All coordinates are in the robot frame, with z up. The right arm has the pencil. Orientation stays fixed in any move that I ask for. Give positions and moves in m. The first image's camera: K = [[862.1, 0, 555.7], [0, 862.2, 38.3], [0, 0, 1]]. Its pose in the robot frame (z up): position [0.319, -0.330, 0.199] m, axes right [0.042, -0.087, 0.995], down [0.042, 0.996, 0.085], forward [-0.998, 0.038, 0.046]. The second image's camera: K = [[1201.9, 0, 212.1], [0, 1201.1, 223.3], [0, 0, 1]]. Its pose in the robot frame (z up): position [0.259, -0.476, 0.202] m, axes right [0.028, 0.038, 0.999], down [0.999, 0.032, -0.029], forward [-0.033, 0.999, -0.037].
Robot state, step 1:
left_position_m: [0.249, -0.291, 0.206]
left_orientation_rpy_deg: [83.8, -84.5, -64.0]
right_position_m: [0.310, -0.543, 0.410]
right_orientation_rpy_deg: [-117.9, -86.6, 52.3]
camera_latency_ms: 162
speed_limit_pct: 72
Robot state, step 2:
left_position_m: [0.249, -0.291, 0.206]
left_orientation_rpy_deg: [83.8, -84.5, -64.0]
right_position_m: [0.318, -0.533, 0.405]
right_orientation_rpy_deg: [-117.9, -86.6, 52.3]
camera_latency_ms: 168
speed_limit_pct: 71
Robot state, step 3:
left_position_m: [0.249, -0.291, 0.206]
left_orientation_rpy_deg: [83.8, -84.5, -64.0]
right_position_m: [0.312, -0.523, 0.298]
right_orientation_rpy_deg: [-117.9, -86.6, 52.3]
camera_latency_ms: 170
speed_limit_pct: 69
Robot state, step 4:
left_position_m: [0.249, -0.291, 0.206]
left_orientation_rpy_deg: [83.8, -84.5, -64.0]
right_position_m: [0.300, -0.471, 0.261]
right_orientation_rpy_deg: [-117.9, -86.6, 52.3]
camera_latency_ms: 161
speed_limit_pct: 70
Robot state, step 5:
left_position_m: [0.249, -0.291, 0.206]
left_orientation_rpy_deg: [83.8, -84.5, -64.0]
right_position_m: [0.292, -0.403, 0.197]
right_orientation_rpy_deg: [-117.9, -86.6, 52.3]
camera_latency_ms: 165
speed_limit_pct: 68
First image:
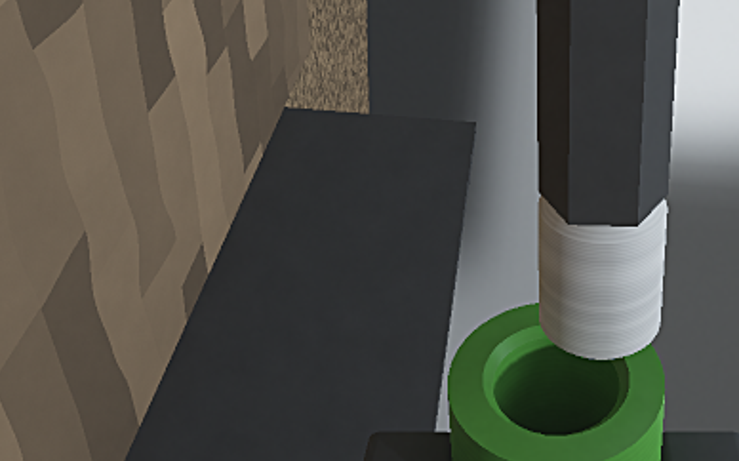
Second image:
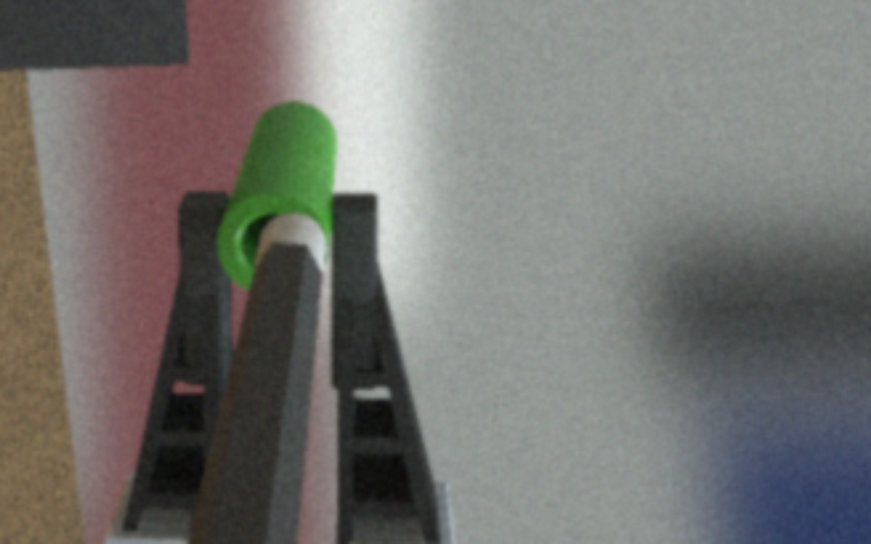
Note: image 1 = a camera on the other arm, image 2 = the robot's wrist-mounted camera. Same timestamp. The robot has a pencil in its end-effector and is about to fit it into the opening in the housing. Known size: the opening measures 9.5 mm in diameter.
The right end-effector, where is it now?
[0.292, -0.403, 0.197]

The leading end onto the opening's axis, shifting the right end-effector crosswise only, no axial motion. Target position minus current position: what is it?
[0.002, 0.001, -0.003]

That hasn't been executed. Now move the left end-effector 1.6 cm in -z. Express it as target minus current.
[0.000, 0.000, -0.016]
